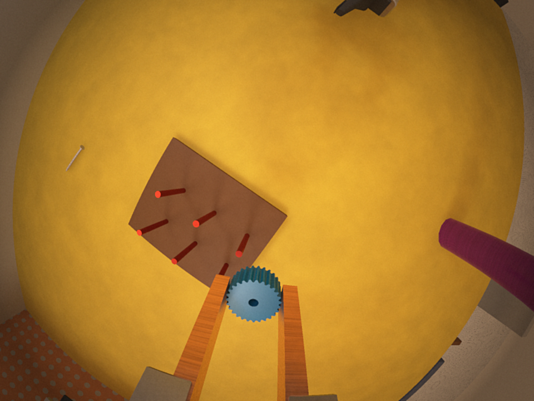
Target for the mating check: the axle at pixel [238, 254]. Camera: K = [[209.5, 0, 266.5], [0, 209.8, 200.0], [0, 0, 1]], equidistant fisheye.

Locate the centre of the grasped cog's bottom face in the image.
(255, 287)
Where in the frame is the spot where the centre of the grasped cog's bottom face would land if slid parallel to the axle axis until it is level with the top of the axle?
(258, 269)
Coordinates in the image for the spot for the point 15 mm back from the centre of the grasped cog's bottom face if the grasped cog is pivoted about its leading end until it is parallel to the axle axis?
(253, 297)
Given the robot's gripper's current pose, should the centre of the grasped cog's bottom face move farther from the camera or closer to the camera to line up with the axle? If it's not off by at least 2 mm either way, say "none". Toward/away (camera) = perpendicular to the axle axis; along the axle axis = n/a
Closer
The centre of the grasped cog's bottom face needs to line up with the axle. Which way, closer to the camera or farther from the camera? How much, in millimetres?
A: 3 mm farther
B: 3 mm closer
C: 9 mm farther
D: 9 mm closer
D
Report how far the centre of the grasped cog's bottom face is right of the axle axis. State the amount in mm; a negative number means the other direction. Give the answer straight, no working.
+20
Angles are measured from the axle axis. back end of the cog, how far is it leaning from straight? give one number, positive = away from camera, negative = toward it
+4.6°
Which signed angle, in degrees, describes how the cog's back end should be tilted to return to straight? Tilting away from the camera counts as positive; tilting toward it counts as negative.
-4.6°
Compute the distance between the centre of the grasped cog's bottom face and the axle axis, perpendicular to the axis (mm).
22 mm
